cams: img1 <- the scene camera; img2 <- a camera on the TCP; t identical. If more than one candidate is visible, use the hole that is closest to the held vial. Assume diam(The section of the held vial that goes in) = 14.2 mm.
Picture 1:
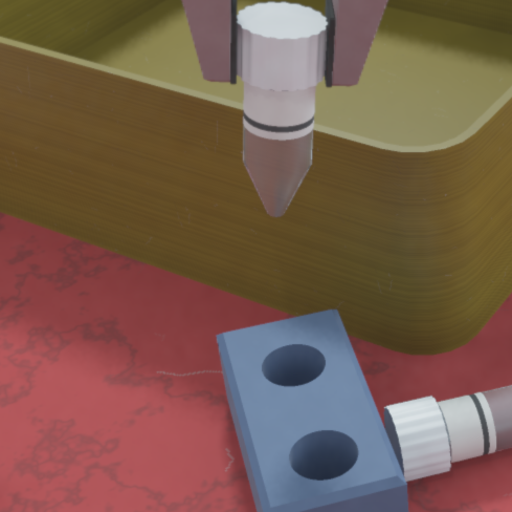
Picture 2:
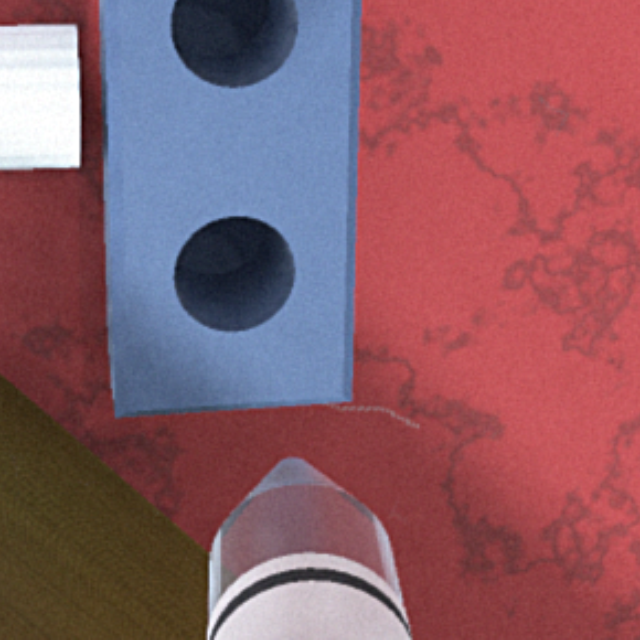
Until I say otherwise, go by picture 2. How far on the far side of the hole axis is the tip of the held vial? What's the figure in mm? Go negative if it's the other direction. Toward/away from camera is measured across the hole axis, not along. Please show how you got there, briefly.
Picture 2: leading end at x=292, y=475, hole at x=234, y=274
Picture 1: leading end at x=275, y=212, hole at x=293, y=364
Let g be the gap along the axis, d the offset away from picture 2's camera, and s the offset to the right in picture 2
s ≈ -1.8 mm
In picture 2 it looks 18.1 mm out along the axis: 0.39 g + 0.92 d + 0.01 s = 18.1
In picture 1 it looks 32.8 mm out along the axis: 0.76 g + 0.59 d - 0.29 s = 32.8
Solving: g = 40.5 mm, d = 2.5 mm
So: 2.5

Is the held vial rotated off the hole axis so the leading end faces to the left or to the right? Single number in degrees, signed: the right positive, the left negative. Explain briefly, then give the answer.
Leading end at x=292, y=475
20 mm back along its center line: x=307, y=628
If it were straight, that would be at x=346, y=622
The difference has a component of 38.3 px to the left
At about 14.01 px/mm, that's 38.3 / 14.01 = 2.7 mm
Its tail end leans asin(2.7 / 20) = 8° that way, so its leading end points to the right
So: 8
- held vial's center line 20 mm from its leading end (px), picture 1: x=278, y=129
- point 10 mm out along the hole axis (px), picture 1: x=289, y=331
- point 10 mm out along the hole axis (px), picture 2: x=247, y=306
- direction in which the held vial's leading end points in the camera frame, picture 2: [-0.01, -0.24, 0.97]
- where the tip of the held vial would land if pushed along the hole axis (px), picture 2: x=228, y=298
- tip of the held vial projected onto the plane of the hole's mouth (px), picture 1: x=294, y=356
